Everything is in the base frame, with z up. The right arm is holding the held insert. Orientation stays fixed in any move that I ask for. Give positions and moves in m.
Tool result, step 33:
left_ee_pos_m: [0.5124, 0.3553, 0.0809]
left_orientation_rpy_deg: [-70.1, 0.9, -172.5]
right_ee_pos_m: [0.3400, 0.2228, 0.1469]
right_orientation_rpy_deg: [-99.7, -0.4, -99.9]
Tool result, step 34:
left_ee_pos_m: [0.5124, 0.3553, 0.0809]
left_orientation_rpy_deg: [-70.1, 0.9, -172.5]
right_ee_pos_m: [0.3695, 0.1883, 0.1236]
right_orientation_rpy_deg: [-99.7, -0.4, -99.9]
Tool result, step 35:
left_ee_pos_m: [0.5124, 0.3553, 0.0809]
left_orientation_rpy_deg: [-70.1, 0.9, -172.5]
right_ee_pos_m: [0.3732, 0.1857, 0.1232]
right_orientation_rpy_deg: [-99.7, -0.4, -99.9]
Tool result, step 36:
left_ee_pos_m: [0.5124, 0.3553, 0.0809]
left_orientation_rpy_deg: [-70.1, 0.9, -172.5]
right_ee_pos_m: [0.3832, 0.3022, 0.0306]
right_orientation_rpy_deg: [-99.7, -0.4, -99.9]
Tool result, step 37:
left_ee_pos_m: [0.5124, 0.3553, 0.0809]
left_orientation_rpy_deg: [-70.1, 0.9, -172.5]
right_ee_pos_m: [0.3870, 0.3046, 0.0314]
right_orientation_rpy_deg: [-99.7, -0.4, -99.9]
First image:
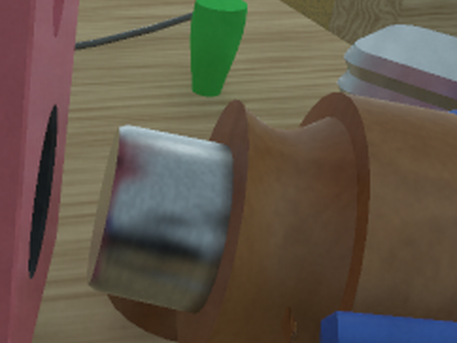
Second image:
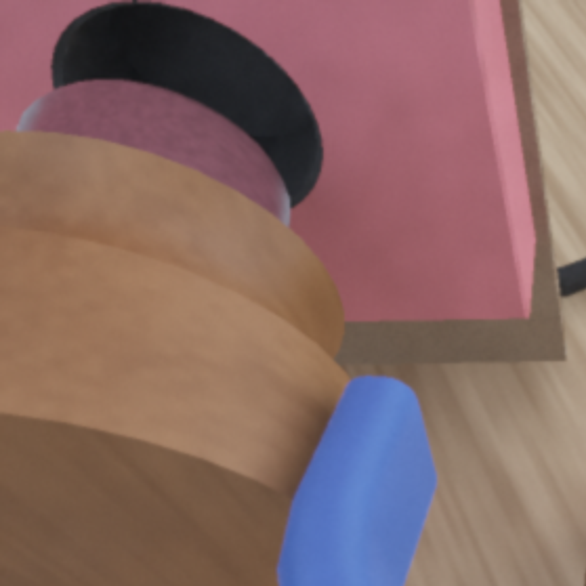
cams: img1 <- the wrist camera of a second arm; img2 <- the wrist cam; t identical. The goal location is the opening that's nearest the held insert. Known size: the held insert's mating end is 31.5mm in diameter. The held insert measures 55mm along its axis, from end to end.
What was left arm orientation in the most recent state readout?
[-70.1, 0.9, -172.5]

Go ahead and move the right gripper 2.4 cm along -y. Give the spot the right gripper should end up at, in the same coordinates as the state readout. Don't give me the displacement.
[0.3870, 0.2806, 0.0314]

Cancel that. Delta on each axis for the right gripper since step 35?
[0.0138, 0.1189, -0.0918]
